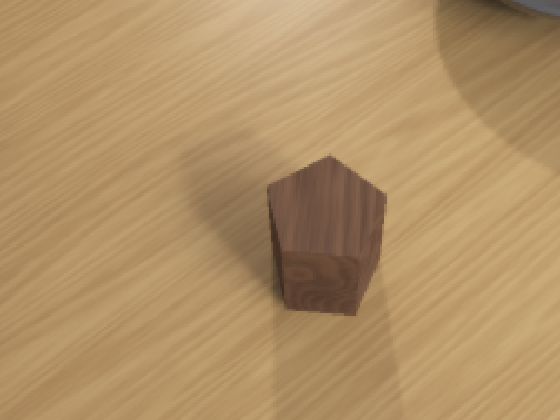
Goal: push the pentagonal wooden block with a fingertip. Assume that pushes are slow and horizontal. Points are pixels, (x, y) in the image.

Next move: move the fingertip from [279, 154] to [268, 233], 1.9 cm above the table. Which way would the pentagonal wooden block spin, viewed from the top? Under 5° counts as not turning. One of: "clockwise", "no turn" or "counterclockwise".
counterclockwise

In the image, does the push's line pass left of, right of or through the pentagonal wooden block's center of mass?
Left of it

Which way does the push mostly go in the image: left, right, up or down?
down
